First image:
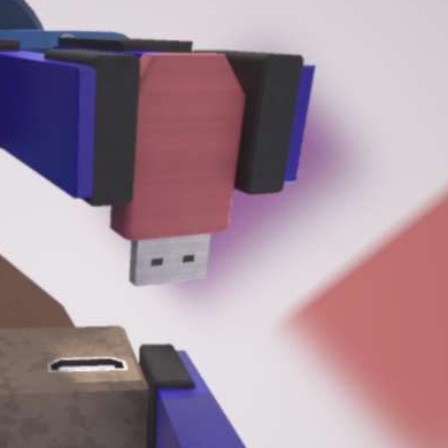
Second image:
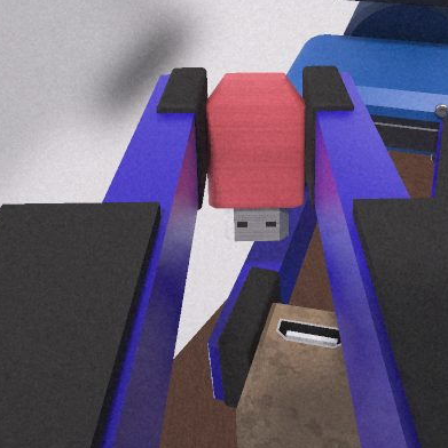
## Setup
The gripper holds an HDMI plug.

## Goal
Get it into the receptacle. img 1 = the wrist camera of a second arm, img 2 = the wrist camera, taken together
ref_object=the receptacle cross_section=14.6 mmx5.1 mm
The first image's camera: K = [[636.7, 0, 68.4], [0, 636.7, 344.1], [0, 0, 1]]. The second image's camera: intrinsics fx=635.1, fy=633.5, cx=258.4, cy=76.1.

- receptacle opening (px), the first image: (86, 364)
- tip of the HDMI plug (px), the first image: (165, 279)
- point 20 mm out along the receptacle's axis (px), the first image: (88, 267)
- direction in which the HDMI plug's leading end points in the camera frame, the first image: [-0.01, 0.89, 0.45]
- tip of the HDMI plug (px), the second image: (256, 236)
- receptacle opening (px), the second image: (311, 334)
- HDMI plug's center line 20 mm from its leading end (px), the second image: (255, 153)
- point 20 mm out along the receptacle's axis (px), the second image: (312, 257)
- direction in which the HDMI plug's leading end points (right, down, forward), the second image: [0.01, 0.95, 0.30]
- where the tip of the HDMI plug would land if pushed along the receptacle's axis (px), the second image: (258, 306)
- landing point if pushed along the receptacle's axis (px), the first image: (159, 374)
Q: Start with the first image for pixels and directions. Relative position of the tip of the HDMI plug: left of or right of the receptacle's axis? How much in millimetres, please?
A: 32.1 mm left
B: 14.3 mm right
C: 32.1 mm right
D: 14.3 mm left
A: B
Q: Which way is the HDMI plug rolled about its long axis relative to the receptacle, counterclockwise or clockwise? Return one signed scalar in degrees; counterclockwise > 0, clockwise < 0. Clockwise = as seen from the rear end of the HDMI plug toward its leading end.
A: +15
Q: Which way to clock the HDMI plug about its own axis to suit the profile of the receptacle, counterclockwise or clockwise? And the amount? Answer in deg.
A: 15° clockwise
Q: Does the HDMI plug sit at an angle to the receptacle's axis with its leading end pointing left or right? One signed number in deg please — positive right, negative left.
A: -1
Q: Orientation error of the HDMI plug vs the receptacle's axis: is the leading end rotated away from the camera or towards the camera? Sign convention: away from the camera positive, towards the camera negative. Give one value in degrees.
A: +3
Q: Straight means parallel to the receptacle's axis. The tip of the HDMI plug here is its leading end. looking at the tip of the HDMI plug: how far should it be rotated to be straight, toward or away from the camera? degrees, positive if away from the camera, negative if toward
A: -3°
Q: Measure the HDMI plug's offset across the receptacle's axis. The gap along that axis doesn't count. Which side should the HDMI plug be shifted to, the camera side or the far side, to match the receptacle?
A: The far side, 3.5 mm.
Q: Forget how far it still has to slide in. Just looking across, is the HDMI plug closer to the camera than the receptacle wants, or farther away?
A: closer
